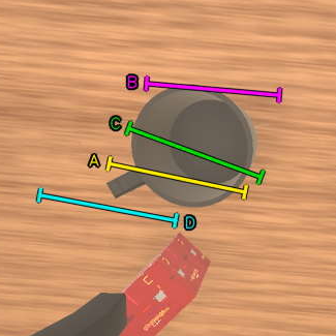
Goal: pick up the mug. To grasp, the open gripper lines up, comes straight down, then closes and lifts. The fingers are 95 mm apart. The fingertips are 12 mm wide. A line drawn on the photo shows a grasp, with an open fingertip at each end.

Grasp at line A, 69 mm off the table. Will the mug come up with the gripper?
Yes.
